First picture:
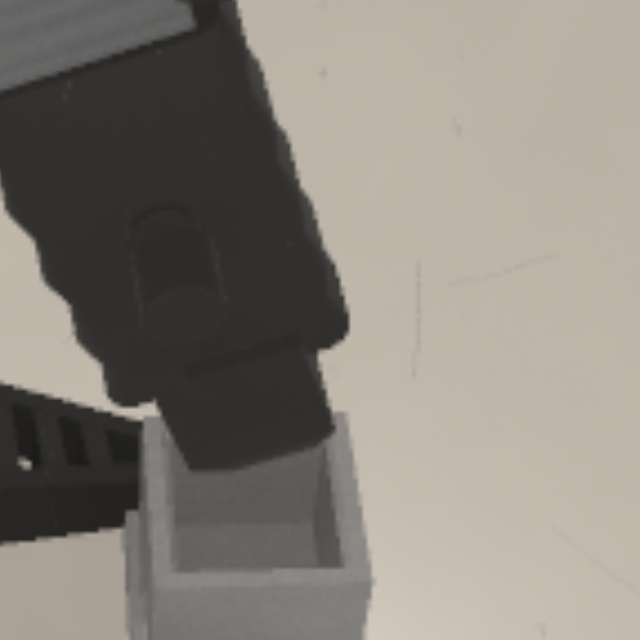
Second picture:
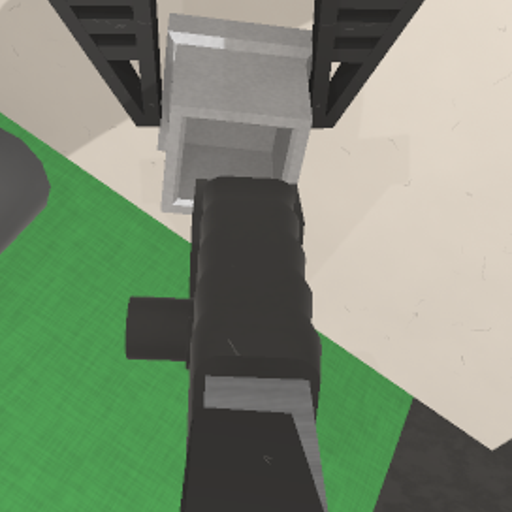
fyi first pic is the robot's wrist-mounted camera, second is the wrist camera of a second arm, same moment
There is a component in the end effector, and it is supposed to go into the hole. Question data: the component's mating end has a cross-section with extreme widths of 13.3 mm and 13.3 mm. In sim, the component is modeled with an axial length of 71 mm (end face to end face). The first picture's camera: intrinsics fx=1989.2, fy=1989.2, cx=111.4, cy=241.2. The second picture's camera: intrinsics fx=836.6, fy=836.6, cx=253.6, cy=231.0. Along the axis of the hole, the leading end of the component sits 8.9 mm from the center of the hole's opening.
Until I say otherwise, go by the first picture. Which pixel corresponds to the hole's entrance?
[253, 496]
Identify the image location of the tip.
[264, 424]
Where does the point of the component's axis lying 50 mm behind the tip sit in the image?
[93, 48]
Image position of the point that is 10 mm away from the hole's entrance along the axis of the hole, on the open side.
[260, 430]
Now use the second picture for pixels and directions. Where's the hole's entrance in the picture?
[233, 168]
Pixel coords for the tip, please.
[243, 212]
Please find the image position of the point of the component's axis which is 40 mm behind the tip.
[248, 373]
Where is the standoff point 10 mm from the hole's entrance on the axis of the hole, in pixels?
[233, 213]
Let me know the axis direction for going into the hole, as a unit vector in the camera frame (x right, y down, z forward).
[-0.02, -0.68, 0.73]
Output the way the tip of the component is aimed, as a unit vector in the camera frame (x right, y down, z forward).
[-0.02, -0.41, 0.91]
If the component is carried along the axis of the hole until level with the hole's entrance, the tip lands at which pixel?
[242, 172]
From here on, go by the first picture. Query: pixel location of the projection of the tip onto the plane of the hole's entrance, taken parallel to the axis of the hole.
[258, 483]
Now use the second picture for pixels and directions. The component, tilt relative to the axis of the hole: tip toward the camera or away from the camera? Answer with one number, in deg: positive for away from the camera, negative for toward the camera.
18.7
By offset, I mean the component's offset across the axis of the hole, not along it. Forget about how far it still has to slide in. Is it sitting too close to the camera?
No
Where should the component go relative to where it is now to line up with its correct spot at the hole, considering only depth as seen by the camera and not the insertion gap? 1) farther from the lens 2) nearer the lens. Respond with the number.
2
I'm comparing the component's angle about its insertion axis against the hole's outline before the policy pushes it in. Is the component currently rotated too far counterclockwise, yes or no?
Yes.
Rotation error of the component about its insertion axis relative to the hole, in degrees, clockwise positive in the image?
-4.3
